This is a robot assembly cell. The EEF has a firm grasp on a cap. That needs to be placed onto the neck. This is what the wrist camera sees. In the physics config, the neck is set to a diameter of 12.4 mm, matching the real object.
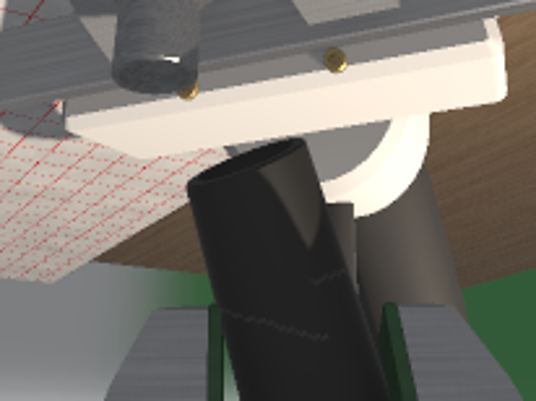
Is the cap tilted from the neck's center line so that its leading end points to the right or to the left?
Left
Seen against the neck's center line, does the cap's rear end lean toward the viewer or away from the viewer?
Away
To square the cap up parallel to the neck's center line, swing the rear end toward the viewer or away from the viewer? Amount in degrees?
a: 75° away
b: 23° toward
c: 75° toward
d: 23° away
b
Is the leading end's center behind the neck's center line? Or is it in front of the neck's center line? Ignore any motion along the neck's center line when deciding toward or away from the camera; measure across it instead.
In front
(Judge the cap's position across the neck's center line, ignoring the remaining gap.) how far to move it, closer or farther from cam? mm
farther, 3 mm
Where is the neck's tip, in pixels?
(154, 77)
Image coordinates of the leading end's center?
(245, 160)
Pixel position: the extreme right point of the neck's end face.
(198, 76)
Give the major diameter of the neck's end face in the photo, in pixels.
87 px
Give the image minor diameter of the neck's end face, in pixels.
37 px
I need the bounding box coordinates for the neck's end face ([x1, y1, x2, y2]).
[110, 57, 198, 95]
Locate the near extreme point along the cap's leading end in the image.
(258, 165)
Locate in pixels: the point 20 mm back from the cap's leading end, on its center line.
(302, 353)
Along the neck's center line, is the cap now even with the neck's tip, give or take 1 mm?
No
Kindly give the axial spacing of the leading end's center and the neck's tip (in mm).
12 mm
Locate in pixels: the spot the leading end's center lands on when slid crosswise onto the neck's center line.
(149, 169)
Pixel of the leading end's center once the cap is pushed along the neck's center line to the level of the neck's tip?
(241, 68)
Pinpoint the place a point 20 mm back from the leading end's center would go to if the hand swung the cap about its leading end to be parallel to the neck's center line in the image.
(255, 378)
